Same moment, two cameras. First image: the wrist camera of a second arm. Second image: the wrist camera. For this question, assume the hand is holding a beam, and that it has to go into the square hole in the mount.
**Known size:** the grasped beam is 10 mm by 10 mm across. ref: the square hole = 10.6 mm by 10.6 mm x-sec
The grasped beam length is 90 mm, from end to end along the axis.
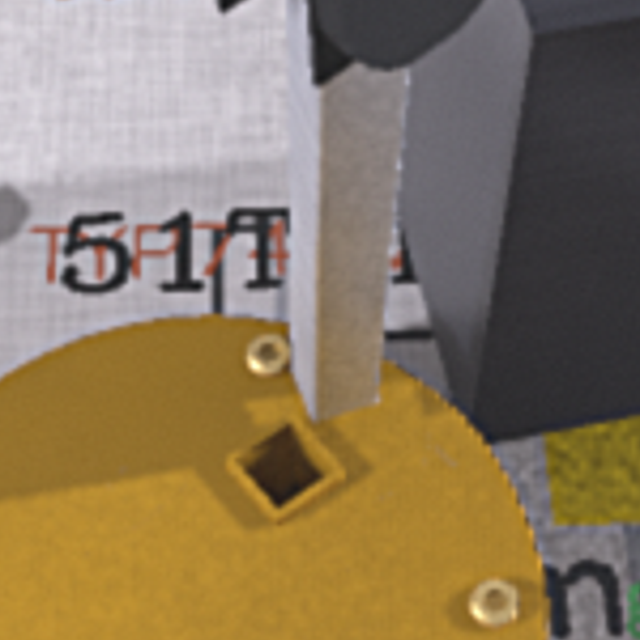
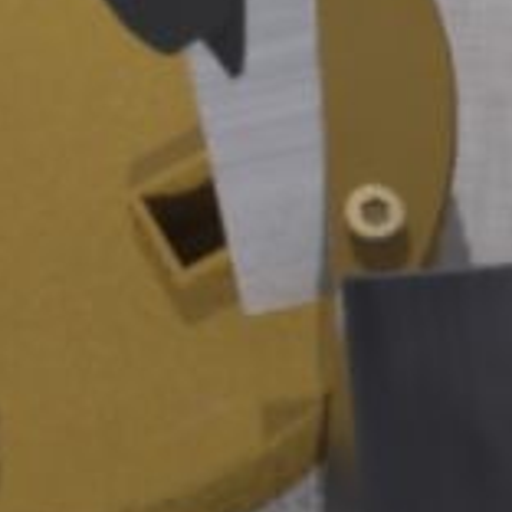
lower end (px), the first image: (334, 384)
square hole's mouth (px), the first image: (284, 465)
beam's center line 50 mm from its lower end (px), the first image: (342, 171)
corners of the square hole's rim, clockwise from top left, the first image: (234, 460), (291, 421), (335, 470), (277, 510)
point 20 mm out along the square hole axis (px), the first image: (278, 396)
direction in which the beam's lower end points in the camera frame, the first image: [-0.04, 0.40, 0.92]
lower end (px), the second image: (279, 262)
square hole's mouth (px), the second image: (201, 210)
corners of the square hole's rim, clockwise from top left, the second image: (138, 195), (218, 152), (264, 226), (183, 270)
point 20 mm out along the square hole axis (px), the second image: (192, 140)
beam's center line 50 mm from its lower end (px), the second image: (251, 73)
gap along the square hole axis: 6.3 mm
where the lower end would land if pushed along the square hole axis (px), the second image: (279, 281)
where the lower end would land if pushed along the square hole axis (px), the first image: (334, 405)
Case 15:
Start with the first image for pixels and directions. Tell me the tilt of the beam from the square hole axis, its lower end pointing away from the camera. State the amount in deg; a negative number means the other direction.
2
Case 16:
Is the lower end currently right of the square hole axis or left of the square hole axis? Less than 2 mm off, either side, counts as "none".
right
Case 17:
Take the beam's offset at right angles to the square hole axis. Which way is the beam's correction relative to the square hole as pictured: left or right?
Left
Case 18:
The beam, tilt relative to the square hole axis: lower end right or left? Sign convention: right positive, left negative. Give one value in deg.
-2
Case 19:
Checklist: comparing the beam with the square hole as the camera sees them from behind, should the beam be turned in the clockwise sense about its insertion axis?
No
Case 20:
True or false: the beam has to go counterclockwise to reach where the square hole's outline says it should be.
True.
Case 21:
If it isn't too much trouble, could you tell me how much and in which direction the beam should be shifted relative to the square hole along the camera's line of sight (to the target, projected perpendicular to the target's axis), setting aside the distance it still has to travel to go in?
9.7 mm toward the camera
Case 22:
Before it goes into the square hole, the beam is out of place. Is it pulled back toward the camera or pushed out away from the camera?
Pushed out
